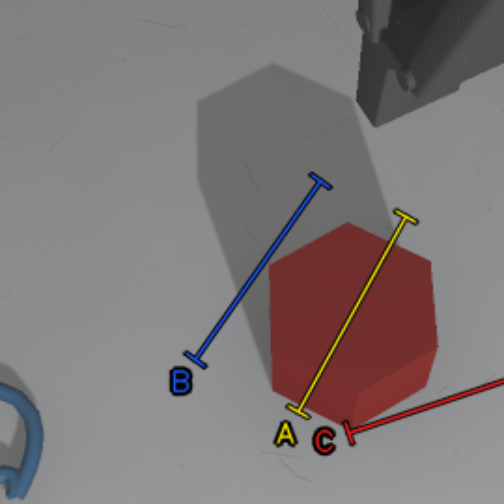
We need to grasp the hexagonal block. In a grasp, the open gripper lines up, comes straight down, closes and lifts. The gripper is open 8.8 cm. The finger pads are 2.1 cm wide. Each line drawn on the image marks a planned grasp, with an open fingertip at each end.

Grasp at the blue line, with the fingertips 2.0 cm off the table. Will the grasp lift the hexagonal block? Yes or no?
No
